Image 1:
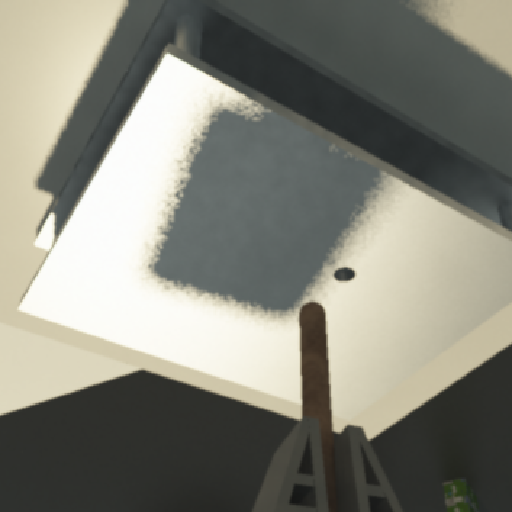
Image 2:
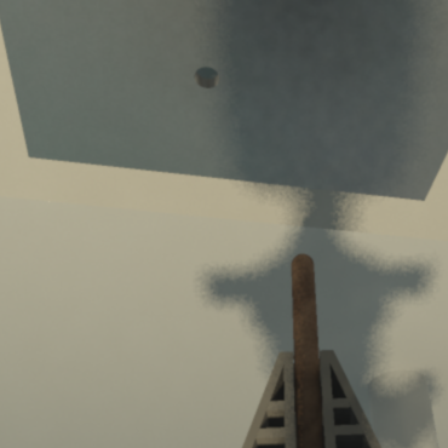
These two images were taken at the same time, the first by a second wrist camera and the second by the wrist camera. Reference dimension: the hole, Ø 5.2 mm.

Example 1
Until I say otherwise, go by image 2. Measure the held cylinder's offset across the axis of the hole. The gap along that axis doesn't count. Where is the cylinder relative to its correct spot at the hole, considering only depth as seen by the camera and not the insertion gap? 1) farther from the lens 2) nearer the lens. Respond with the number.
1

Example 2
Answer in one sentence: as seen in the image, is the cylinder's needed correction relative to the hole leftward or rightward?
Its needed correction is leftward.
